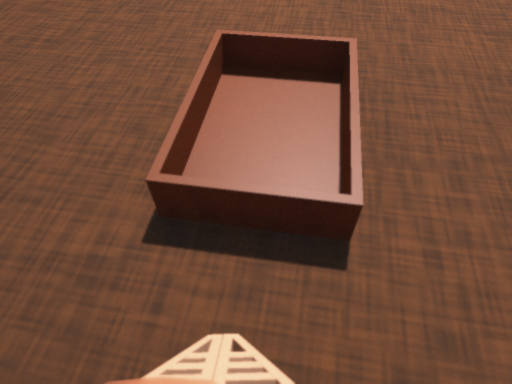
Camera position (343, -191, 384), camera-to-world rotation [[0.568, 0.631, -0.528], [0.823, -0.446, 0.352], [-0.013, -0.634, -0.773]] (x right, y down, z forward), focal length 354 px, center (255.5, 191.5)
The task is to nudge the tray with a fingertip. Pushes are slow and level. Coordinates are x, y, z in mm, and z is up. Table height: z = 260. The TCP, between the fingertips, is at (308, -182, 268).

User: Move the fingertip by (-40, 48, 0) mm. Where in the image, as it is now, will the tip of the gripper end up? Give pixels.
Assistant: (271, 194)

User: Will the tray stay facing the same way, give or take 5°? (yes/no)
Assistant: yes

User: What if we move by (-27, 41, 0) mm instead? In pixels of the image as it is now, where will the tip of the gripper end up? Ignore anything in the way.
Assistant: (277, 222)

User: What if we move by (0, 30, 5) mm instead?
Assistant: (299, 284)
